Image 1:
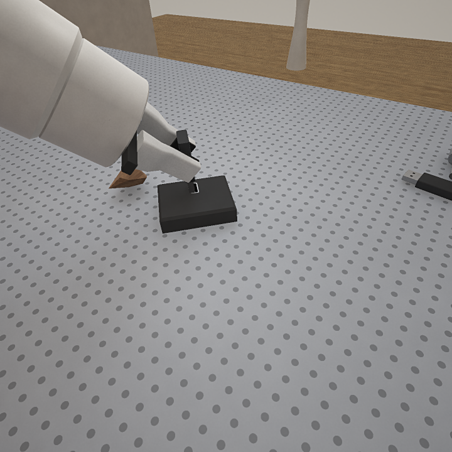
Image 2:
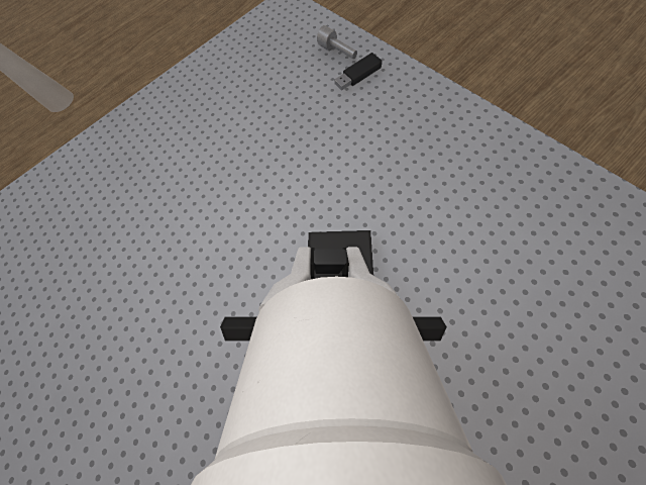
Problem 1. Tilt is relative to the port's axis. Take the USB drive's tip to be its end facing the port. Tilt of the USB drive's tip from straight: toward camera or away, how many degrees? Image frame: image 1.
Away, 6°
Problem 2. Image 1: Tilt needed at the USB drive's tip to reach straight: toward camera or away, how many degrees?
Toward, 6°
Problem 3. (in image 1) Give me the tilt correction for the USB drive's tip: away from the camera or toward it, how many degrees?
Toward the camera, 6°
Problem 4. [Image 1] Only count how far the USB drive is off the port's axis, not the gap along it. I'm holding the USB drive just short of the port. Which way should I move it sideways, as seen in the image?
Right.
